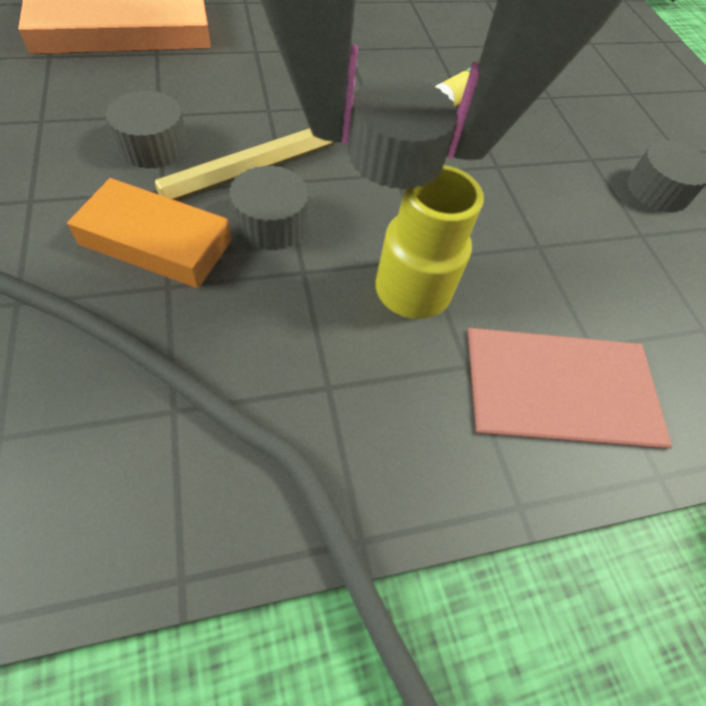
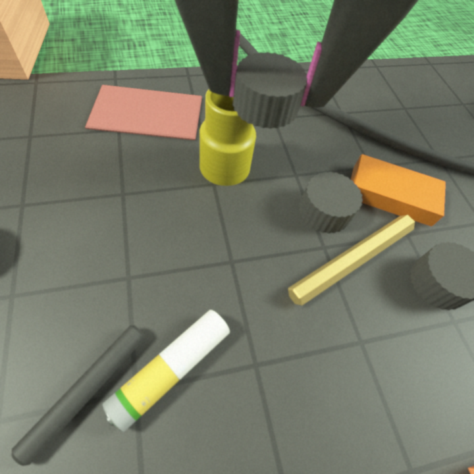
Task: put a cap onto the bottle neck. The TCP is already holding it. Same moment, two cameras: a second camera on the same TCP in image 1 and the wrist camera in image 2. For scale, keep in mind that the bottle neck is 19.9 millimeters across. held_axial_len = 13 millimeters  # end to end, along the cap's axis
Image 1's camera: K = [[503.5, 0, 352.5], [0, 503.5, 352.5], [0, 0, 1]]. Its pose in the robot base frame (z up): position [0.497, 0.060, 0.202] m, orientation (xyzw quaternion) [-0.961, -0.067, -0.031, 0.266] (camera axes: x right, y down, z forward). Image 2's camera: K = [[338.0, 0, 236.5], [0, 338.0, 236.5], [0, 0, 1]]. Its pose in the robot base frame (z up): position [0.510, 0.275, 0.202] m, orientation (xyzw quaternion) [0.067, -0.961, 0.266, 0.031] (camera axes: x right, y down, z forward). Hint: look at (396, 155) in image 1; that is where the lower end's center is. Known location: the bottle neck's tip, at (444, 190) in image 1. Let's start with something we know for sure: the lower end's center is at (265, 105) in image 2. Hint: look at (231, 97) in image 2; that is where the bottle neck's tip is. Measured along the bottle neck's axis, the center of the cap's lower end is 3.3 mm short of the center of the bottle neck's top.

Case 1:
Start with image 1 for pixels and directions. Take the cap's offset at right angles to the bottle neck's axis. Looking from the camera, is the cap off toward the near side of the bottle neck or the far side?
Far side
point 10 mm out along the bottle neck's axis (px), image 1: (455, 156)
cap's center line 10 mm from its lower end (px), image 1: (403, 119)
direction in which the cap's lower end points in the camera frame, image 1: [-0.09, 0.51, 0.86]
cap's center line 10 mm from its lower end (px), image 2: (270, 81)
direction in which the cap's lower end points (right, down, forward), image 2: [-0.09, 0.51, 0.86]
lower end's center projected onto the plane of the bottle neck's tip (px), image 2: (264, 113)
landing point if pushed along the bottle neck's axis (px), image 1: (393, 166)

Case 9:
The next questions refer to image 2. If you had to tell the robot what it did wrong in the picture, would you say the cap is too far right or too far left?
I'd say it's too far right.
